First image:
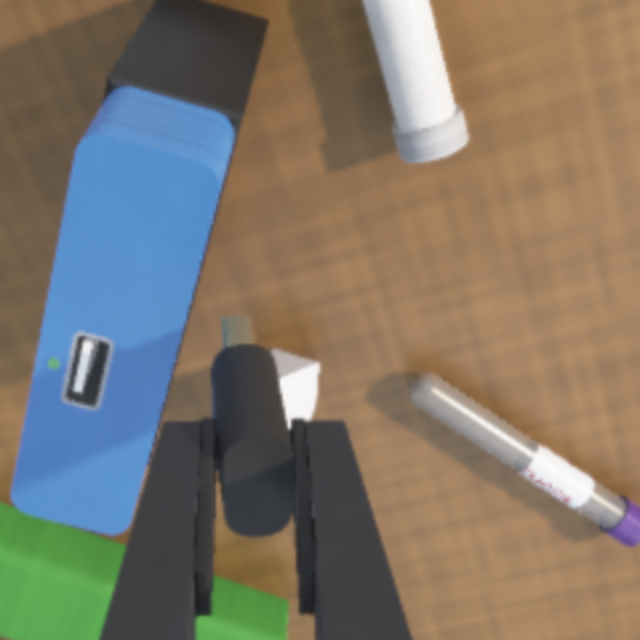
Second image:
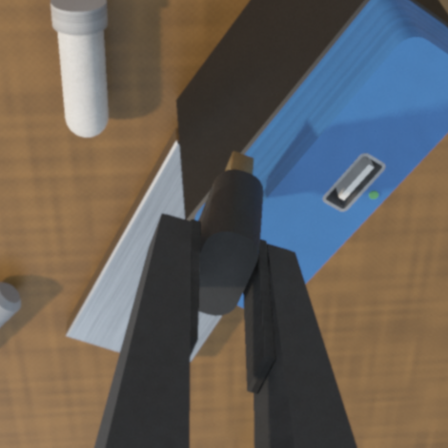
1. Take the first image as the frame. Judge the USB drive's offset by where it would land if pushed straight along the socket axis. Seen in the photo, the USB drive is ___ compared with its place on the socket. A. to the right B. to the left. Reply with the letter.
A

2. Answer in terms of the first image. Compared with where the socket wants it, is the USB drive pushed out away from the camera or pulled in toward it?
Pulled in

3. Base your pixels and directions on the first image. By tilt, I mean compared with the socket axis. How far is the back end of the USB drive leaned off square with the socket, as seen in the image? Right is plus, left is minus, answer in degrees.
11°

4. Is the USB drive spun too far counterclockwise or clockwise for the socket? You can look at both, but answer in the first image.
Counterclockwise

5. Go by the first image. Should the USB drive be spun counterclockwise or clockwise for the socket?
Clockwise
